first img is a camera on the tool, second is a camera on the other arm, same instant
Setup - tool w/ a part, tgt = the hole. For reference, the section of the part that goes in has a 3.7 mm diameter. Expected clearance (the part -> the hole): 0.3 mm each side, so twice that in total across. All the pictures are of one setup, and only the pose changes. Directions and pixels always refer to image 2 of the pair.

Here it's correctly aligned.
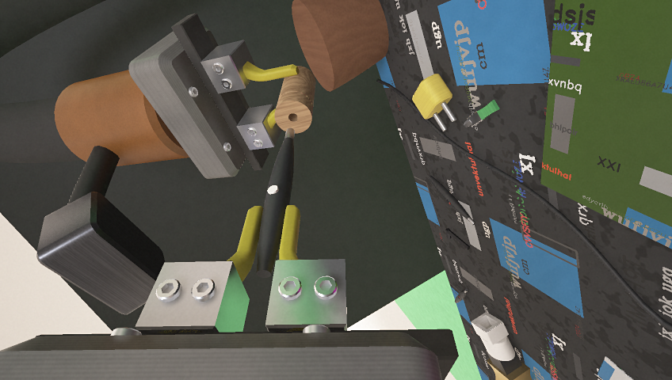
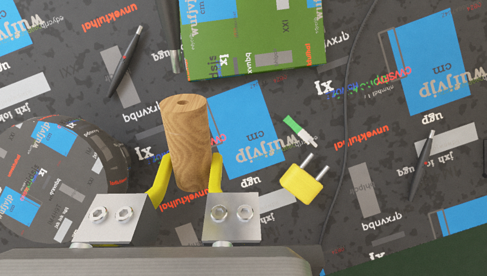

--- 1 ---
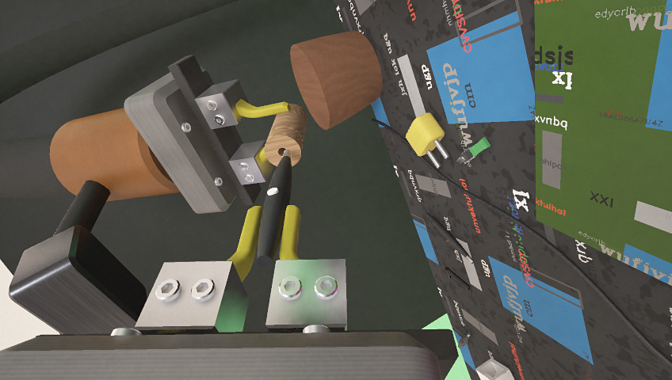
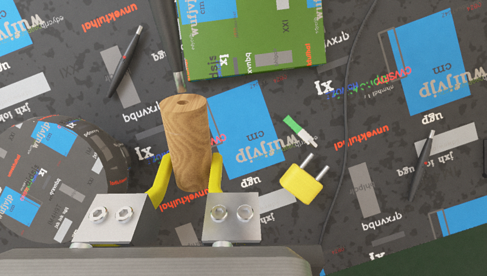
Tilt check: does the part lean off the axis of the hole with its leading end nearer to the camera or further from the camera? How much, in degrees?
6° nearer
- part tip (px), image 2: (182, 91)
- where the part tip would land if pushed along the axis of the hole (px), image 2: (183, 99)
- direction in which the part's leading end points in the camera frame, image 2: [0.10, 0.88, 0.47]
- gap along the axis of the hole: 3.0 mm

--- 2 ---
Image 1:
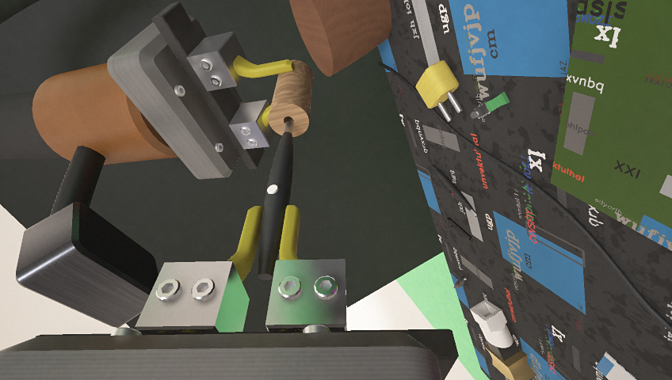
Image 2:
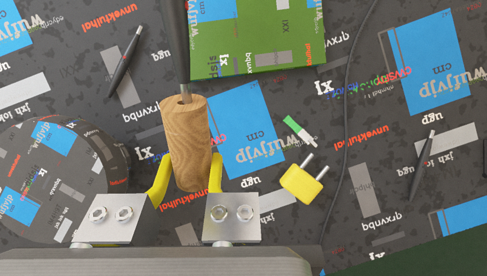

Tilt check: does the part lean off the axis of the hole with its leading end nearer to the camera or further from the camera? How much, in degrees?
0°
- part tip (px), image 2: (187, 102)
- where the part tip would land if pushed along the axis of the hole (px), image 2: (187, 102)
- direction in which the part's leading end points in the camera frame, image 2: [0.01, 0.85, 0.53]
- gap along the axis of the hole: 0.2 mm

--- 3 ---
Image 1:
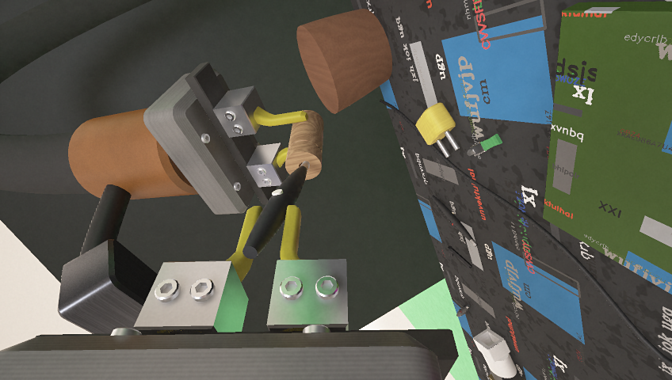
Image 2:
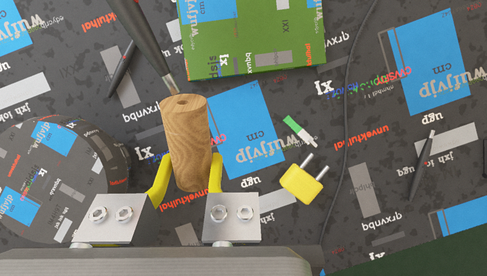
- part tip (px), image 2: (176, 92)
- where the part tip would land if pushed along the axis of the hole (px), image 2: (177, 99)
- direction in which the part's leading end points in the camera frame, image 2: [0.37, 0.77, 0.52]
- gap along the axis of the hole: 2.8 mm

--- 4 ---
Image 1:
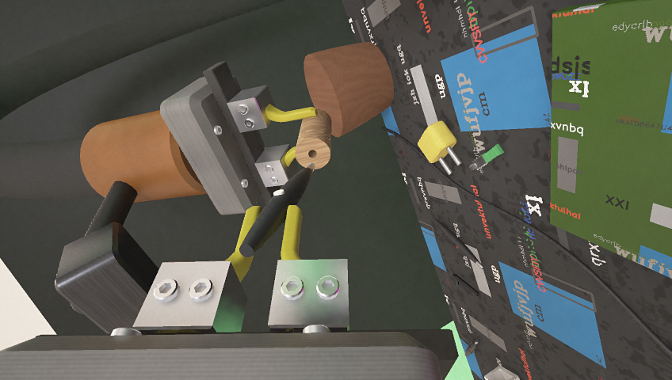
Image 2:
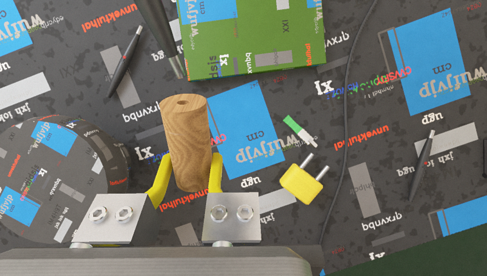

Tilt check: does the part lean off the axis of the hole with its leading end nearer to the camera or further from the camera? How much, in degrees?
3° further
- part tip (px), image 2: (182, 76)
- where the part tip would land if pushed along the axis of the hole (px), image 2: (186, 102)
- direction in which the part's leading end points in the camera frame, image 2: [0.25, 0.75, 0.61]
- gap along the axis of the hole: 9.8 mm

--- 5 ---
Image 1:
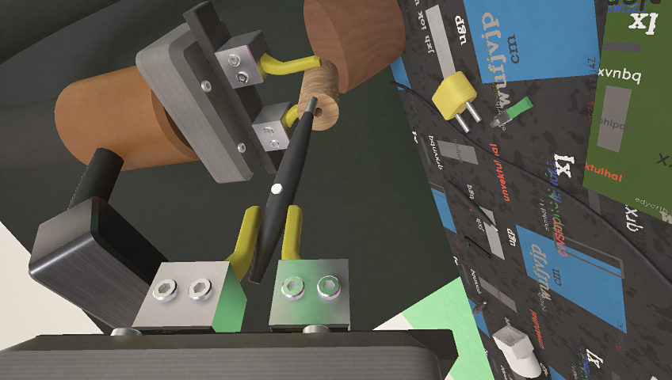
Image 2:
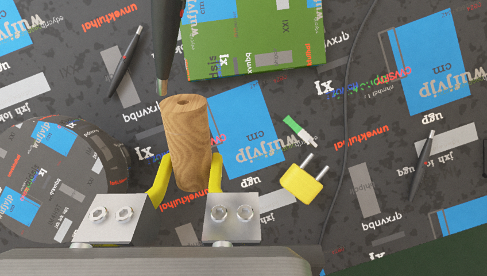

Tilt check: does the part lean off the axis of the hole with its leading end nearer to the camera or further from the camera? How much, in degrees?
24° further
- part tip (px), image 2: (161, 92)
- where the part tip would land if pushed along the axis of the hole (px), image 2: (163, 101)
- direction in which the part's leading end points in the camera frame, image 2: [-0.31, 0.59, 0.75]
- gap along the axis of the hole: 3.6 mm
